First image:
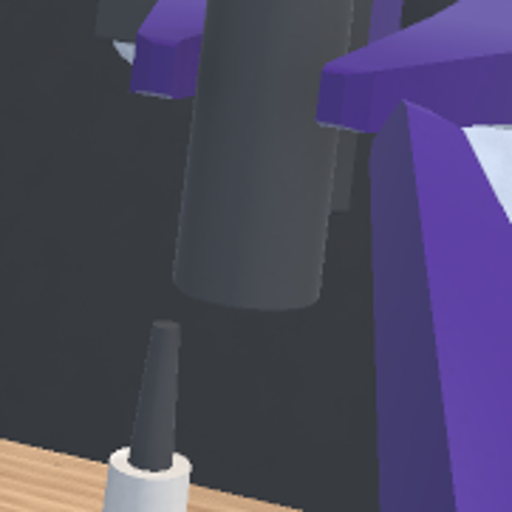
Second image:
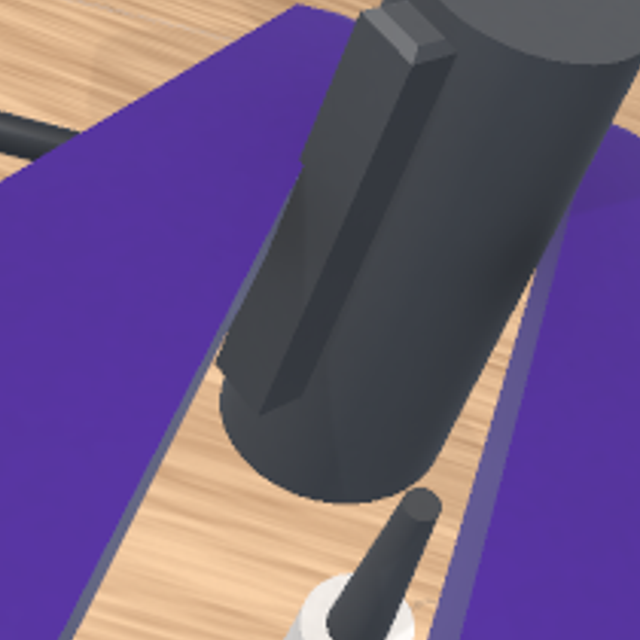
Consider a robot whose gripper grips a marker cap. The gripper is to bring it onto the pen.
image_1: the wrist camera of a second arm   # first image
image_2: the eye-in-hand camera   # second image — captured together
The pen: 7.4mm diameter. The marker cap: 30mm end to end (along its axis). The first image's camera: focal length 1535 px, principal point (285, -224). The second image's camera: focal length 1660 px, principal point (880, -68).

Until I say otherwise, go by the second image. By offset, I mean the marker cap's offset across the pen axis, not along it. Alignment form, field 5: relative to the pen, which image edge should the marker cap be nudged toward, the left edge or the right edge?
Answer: Right edge
